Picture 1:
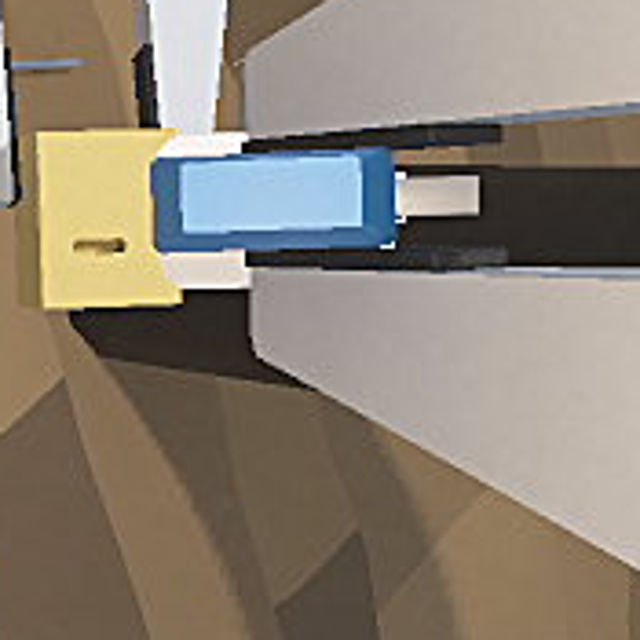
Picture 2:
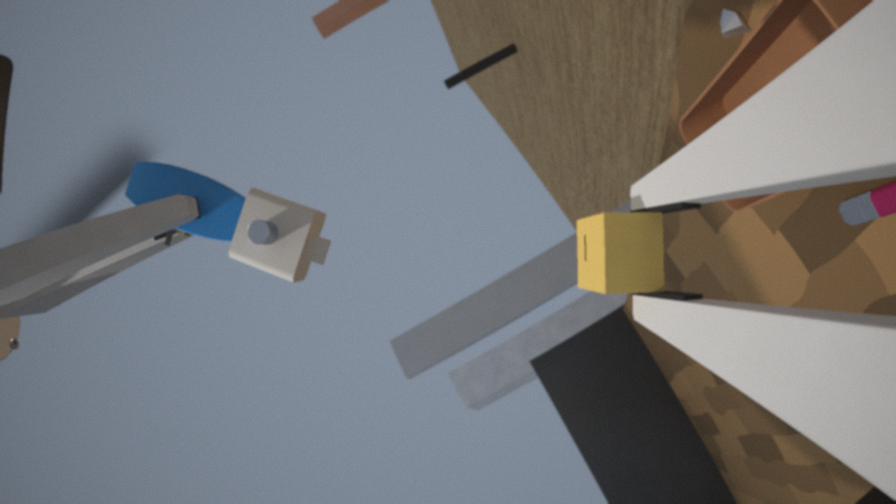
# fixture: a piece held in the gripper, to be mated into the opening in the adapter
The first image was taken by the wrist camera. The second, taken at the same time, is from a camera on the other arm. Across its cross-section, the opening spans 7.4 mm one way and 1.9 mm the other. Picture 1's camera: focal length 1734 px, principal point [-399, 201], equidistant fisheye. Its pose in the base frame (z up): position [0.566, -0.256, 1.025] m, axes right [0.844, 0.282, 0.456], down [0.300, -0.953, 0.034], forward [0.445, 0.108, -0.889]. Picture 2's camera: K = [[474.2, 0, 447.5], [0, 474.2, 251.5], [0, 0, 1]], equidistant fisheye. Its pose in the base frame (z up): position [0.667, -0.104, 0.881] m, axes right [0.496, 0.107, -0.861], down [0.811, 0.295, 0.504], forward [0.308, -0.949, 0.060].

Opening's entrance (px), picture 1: [99, 246]
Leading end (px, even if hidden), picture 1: [276, 214]
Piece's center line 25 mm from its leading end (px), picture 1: [275, 208]
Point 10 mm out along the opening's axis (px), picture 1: [119, 246]
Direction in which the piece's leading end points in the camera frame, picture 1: [0.38, 0.02, 0.92]
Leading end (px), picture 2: [326, 252]
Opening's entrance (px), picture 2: [585, 247]
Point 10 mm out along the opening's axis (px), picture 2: [549, 248]
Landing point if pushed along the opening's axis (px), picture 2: [588, 247]
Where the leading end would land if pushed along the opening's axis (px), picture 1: [99, 221]
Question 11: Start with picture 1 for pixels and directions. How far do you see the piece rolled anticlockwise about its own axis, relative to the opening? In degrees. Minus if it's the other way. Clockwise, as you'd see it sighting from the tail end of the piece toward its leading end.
0
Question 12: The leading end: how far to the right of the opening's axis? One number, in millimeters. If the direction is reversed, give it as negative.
0
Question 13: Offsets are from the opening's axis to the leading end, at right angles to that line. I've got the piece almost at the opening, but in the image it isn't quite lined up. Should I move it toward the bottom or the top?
bottom
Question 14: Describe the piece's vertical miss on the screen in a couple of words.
Too far up
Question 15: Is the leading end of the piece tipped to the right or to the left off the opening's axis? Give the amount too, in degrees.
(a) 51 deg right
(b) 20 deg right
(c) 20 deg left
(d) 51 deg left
b
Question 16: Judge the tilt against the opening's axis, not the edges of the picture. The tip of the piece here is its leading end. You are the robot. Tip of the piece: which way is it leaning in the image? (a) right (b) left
a
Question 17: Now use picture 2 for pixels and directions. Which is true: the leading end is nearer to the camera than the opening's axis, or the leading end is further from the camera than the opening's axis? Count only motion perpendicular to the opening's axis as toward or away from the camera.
Nearer
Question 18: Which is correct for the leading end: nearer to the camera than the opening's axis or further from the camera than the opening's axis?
Nearer
